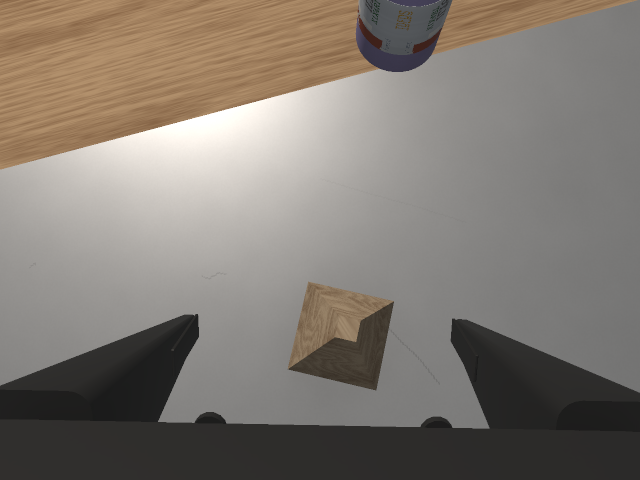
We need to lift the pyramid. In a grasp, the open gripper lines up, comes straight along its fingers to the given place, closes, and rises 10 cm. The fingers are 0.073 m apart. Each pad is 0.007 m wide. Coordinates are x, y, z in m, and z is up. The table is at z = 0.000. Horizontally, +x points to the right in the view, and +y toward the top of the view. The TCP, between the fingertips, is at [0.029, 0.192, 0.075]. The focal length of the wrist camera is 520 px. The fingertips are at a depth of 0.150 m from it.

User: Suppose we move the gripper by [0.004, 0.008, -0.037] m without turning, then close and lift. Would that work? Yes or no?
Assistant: Yes

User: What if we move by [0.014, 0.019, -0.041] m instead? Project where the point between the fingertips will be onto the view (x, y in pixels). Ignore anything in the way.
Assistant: [361, 281]

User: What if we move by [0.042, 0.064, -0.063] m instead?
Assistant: [421, 183]

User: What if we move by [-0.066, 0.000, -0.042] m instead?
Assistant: [146, 332]
